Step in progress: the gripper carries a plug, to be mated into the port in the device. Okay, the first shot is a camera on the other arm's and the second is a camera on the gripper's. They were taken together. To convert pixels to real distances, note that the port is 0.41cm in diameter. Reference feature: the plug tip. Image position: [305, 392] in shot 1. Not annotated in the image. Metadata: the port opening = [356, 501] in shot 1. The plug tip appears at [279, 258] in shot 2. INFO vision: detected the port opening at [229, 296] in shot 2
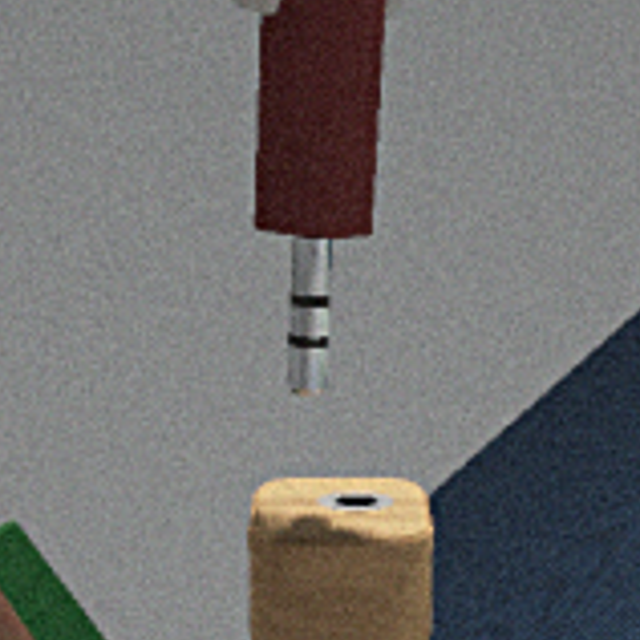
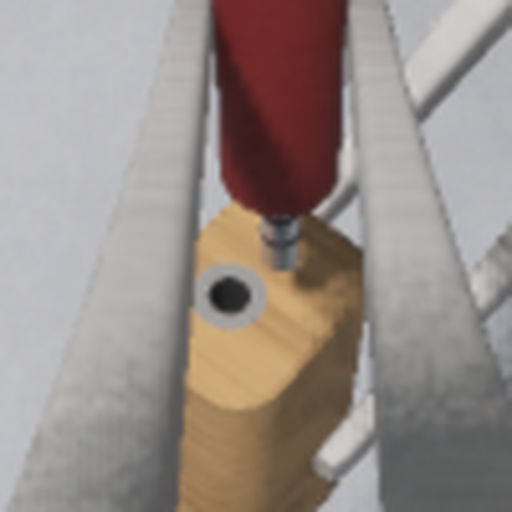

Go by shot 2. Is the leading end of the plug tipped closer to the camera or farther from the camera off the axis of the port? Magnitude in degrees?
2° closer
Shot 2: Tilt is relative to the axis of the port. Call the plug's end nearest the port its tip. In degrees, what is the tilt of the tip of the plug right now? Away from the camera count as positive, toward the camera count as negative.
-2°
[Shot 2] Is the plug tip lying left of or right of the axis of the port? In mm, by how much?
4.4 mm right
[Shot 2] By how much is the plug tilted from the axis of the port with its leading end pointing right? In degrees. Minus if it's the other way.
3
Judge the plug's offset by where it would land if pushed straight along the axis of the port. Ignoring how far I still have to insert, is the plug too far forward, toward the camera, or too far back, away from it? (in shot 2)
It's too far forward.
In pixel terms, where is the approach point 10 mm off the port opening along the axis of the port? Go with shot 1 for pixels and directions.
[356, 393]
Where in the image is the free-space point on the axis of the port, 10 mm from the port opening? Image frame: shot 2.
[232, 239]
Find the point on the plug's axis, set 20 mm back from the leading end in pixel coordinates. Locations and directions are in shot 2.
[280, 125]
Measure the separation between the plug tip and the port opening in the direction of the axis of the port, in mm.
10.3
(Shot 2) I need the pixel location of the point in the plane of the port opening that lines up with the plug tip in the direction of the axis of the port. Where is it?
[274, 316]
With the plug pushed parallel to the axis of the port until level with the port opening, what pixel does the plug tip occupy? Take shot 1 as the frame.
[306, 504]
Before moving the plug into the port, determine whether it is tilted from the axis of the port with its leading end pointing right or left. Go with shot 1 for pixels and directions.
left
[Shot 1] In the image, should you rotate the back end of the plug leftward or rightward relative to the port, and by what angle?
Leftward, 3°
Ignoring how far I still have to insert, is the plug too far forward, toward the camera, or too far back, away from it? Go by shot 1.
It's too far forward.
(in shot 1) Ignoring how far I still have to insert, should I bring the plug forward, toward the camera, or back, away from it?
I should bring it back.
